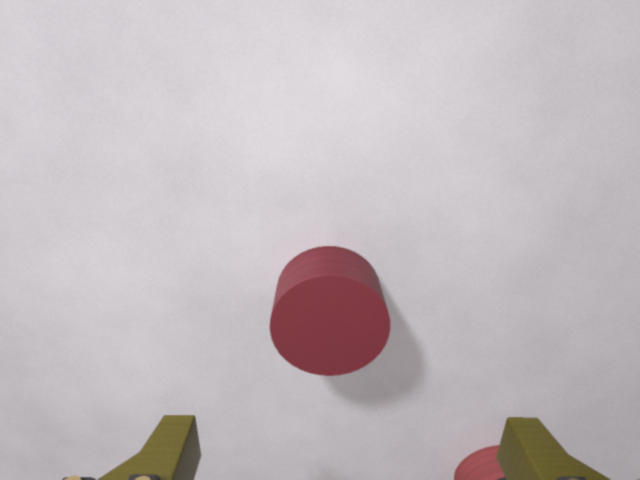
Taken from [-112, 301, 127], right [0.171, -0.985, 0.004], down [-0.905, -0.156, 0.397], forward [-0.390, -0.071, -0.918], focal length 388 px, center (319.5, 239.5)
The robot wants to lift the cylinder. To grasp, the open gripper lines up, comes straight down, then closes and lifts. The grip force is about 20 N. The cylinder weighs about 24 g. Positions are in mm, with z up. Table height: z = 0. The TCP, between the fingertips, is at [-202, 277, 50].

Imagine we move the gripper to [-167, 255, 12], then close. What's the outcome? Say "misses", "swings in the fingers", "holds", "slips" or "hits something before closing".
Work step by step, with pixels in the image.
Open fingertips: [300, 272] and [551, 275]
Their height above the table: 12 mm
Way in: a finger hits the cylinder at [281, 295].
Answer: hits something before closing

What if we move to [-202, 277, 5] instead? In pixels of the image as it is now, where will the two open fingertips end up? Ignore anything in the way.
[231, 335] and [450, 337]

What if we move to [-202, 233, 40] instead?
[349, 427] and [621, 428]

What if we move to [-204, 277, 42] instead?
[205, 417] and [488, 419]

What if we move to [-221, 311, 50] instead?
[77, 468] and [367, 469]
